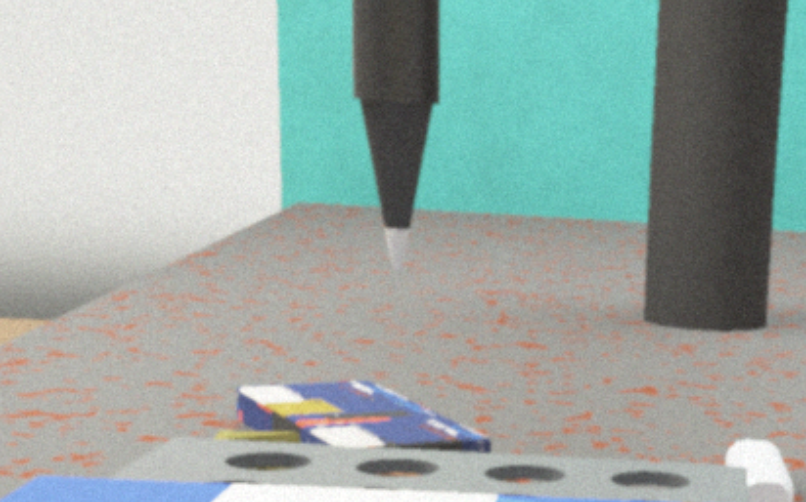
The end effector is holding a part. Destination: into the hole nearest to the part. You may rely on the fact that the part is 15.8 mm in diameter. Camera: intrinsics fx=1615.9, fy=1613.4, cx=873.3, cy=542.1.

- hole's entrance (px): (397, 467)
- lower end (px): (397, 269)
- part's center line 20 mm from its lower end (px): (396, 163)
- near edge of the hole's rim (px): (397, 477)
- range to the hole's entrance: 33.9 cm
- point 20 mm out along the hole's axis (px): (397, 369)
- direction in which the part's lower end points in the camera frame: [-0.07, 0.96, 0.26]
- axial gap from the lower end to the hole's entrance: 39.7 mm
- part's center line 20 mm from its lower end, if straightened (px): (396, 163)
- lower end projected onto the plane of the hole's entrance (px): (398, 467)
